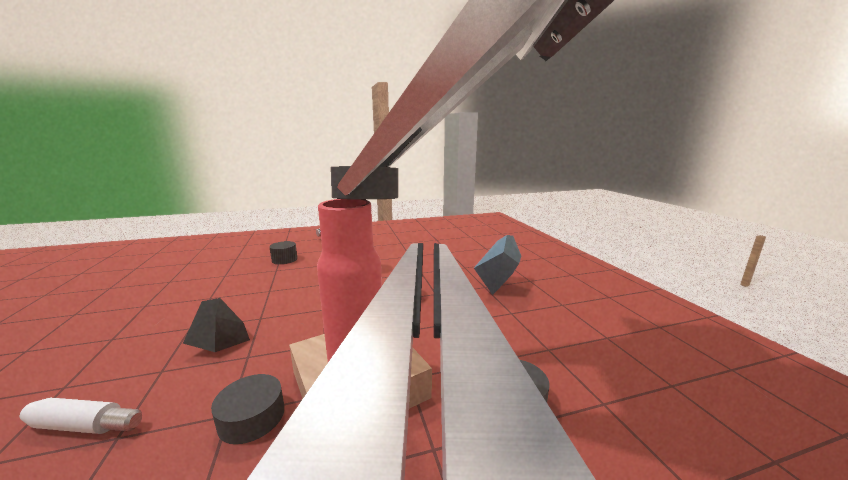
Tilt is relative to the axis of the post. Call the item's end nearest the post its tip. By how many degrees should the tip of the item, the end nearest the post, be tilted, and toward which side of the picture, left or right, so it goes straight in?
3° to the right
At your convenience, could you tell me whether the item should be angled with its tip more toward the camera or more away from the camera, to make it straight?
Away
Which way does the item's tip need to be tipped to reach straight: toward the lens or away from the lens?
Away from the lens, by 8°.
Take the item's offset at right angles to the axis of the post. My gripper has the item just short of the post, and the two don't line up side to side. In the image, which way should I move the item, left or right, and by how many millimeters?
Left, 9.1 mm
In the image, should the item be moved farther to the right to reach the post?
No
